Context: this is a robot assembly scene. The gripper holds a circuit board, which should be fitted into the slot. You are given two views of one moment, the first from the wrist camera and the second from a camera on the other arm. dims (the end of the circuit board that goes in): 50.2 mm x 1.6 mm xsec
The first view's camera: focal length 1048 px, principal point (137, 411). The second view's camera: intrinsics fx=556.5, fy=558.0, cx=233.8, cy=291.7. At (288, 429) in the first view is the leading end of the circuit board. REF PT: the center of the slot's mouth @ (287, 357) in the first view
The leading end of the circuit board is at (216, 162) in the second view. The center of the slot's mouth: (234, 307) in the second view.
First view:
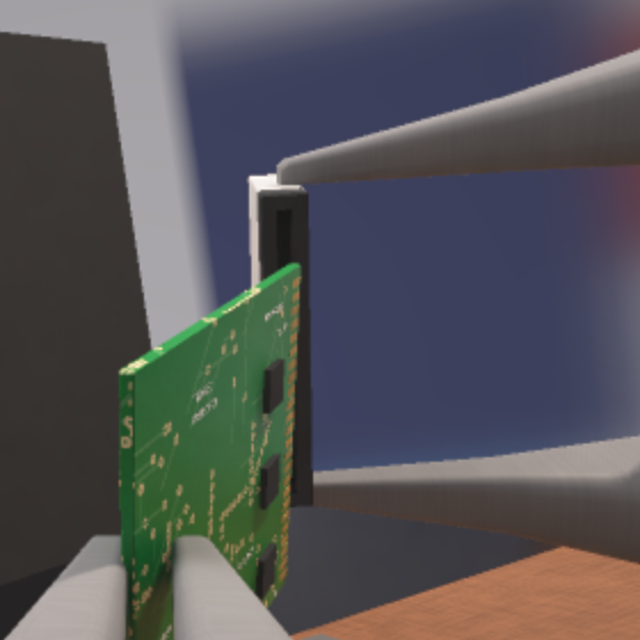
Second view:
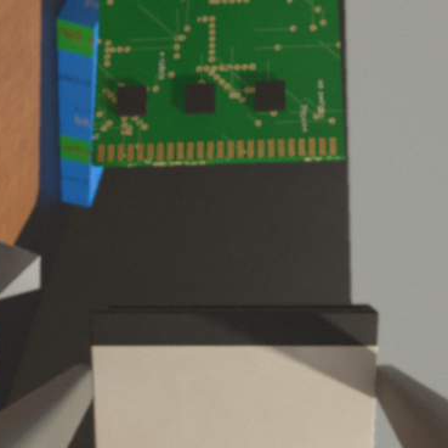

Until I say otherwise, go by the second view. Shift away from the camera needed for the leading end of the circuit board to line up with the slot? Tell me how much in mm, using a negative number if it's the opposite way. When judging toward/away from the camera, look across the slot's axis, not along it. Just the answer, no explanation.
-3
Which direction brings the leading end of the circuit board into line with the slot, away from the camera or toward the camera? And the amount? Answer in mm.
toward, 3 mm
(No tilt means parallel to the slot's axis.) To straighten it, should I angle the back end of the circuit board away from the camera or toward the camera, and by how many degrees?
Toward the camera, 21 degrees
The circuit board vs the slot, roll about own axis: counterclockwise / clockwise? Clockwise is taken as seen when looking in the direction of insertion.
clockwise
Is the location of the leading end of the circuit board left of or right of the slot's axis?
left
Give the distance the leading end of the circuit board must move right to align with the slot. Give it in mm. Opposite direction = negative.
+4
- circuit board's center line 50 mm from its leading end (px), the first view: (158, 573)
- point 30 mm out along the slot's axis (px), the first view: (305, 408)
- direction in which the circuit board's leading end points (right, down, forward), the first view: [0.41, -0.30, 0.86]
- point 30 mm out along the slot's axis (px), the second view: (234, 154)
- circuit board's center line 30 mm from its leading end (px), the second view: (217, 27)
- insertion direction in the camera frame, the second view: [0.00, 0.99, 0.17]
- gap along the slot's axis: 29 mm
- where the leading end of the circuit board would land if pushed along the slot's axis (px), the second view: (217, 304)
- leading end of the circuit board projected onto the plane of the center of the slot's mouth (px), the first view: (273, 378)
